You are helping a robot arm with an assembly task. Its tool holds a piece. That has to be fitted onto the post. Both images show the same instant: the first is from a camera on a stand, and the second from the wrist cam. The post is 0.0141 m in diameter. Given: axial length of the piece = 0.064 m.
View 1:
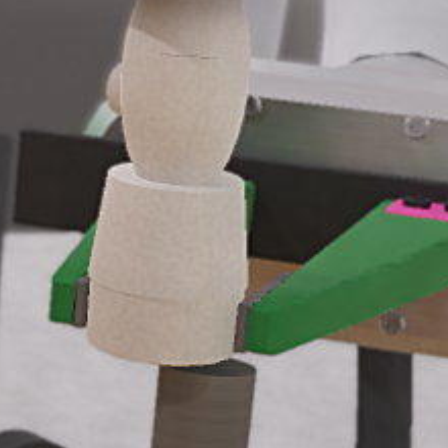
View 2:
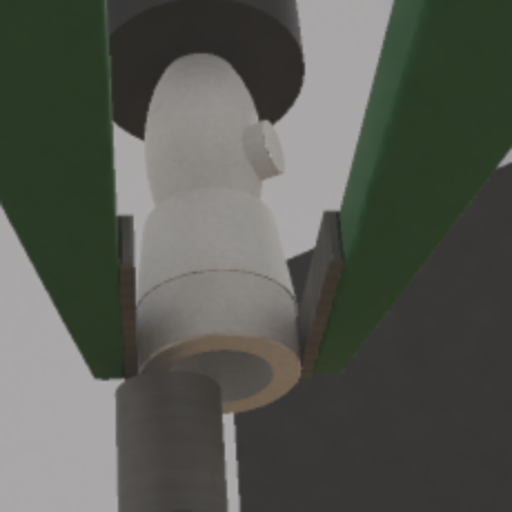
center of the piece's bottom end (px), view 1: (162, 343)
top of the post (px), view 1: (208, 364)
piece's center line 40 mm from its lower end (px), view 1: (185, 65)
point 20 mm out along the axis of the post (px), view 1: (223, 226)
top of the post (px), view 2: (168, 392)
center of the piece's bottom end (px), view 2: (219, 377)
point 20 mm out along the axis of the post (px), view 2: (162, 261)
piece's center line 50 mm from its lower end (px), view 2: (200, 94)
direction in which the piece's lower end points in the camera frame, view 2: [0.06, 0.89, -0.46]
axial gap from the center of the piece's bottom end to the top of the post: 2 mm
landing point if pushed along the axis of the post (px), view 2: (220, 391)
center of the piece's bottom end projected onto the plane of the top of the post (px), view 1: (160, 357)
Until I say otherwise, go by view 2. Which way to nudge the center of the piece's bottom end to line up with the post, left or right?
left
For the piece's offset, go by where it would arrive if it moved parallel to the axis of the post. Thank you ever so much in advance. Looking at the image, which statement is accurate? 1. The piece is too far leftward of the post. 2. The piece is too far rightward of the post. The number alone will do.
2
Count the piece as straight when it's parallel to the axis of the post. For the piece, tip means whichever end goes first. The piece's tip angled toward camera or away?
toward
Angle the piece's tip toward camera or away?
away
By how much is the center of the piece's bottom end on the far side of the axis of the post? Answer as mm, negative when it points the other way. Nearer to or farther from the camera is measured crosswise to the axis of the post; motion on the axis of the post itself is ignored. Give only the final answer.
1
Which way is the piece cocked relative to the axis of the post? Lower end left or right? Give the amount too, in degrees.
right, 0.4°
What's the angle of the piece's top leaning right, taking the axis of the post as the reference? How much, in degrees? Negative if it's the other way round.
-0.4
